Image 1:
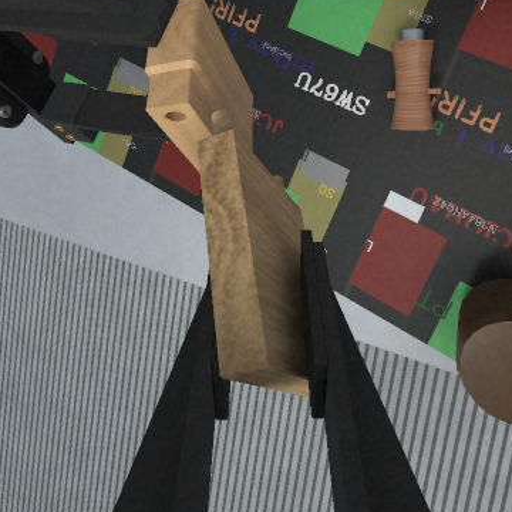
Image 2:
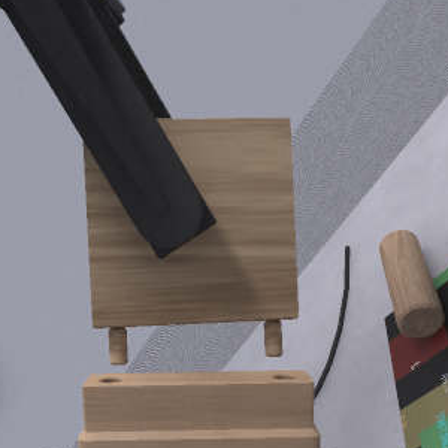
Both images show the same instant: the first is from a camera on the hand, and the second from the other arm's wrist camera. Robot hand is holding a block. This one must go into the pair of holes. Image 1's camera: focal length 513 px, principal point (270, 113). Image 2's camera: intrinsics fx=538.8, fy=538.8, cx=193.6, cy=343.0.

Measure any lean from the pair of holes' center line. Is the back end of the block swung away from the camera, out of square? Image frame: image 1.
No

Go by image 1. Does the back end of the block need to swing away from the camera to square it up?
Yes

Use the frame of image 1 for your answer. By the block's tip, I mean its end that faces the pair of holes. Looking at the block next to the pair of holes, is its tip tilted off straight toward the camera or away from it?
Its tip is tilted off away from the camera.

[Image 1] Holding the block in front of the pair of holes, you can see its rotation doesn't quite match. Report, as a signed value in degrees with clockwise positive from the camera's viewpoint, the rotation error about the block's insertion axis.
-6 degrees

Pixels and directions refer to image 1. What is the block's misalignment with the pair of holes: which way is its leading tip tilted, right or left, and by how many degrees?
Left, 8 degrees

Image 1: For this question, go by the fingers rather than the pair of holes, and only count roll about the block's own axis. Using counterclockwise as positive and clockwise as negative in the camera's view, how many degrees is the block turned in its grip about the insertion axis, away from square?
+21°

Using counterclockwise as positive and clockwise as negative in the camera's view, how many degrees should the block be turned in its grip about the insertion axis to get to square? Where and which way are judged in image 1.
-21°

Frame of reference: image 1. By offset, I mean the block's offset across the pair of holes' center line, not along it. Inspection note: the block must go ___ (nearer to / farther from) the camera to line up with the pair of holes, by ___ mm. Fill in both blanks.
Farther from, 5 mm

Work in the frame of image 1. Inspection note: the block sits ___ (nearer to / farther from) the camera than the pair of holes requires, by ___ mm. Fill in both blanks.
Nearer to, 5 mm

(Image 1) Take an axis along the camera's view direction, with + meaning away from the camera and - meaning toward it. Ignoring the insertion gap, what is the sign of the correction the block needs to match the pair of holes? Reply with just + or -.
+

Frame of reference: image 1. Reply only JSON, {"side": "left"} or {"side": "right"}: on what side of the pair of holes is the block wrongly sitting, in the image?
{"side": "right"}

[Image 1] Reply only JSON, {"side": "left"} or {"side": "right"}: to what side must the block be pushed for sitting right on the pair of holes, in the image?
{"side": "left"}

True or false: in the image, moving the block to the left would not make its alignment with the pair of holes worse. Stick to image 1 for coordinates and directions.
True
